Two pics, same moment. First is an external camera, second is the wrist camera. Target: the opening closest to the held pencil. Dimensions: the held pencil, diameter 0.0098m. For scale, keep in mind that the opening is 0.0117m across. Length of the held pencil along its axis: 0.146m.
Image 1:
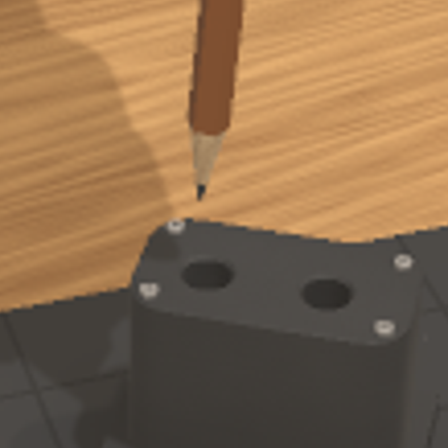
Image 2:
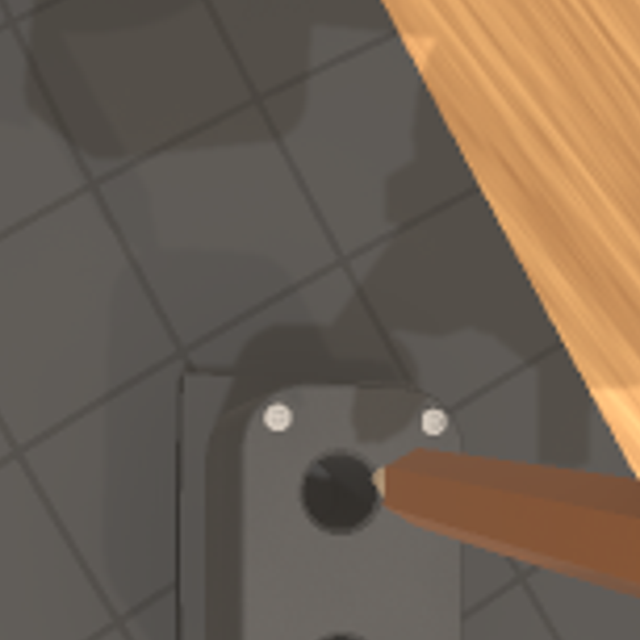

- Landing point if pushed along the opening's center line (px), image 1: (198, 270)
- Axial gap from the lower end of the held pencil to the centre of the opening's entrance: 21 mm
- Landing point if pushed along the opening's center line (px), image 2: (342, 478)
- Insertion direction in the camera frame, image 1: [-0.04, 0.84, 0.54]
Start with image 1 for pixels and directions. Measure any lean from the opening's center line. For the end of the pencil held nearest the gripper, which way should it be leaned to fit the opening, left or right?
left
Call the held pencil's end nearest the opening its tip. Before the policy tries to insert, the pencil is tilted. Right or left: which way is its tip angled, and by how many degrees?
Left, 4 degrees
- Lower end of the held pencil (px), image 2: (374, 476)
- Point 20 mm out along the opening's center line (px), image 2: (372, 491)
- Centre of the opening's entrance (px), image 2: (341, 492)
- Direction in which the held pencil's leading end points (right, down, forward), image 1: [-0.11, 0.84, 0.53]
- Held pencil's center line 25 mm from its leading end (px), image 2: (426, 489)
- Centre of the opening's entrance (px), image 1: (207, 272)
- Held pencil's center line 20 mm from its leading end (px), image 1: (207, 127)
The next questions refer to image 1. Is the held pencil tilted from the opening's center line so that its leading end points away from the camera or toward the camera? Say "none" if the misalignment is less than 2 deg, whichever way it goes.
none
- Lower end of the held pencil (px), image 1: (199, 199)
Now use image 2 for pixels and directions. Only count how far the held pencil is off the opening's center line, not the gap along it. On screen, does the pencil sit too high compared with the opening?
Yes
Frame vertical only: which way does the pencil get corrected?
Toward the bottom
